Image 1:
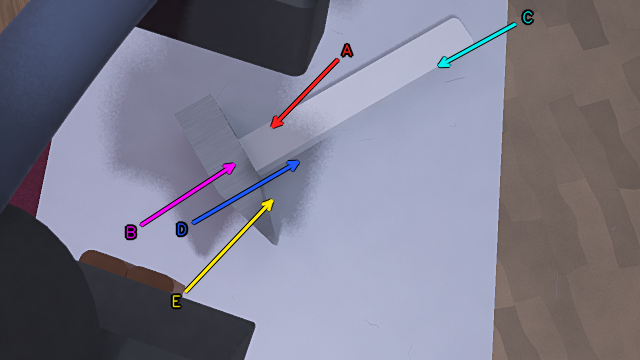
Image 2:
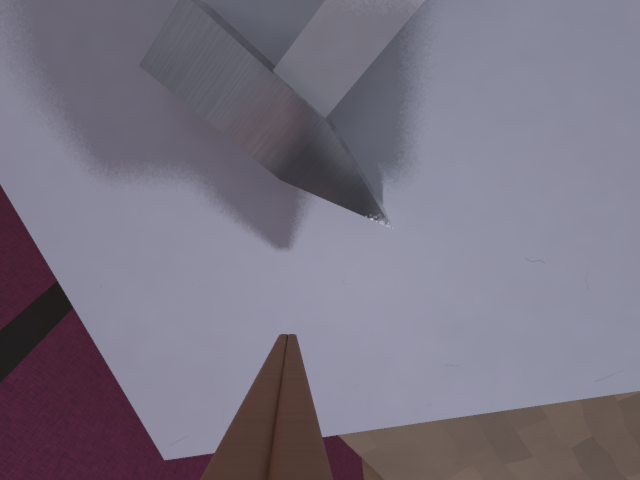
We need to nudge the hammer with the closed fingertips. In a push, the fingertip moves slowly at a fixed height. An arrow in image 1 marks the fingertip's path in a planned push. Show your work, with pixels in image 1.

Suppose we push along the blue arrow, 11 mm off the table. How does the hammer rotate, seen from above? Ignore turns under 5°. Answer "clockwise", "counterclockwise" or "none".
Center of mass: (241, 156)
Path: (193, 222) to (297, 162)
Looking along the push, its line passes 19 mm right of the center of mass.
Pushing on the right turns it counterclockwise.
Answer: counterclockwise
